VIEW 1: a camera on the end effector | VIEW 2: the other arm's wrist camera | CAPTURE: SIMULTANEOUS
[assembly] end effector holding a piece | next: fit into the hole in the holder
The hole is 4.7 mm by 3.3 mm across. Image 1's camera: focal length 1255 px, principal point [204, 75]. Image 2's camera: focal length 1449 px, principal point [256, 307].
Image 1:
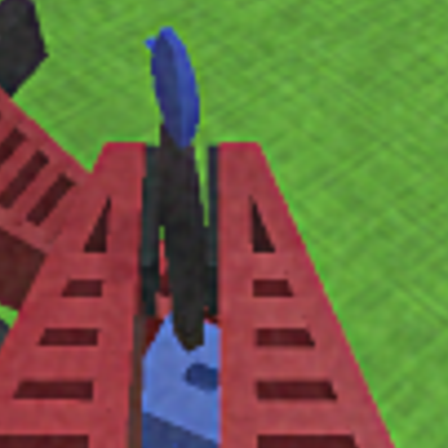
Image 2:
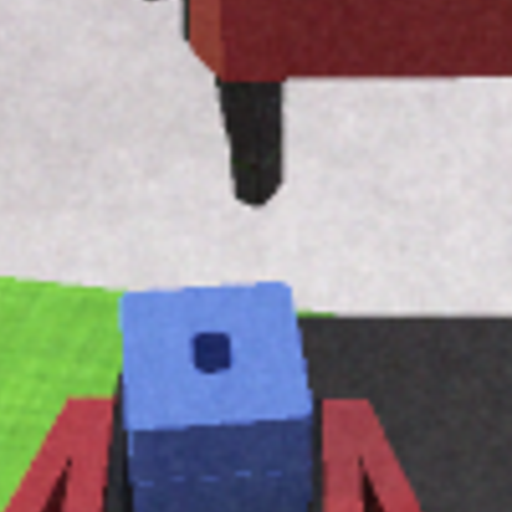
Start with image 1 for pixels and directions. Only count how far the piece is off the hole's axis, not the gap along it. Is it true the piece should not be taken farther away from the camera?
No
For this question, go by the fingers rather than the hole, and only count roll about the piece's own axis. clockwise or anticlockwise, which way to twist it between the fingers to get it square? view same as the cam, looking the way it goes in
clockwise
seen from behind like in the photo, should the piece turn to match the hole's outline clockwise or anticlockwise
anticlockwise
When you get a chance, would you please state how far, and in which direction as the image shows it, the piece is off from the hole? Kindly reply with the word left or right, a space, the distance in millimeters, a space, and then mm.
left 2 mm
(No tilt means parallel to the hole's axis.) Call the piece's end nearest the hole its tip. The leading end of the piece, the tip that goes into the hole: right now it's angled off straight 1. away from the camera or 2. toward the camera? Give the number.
2
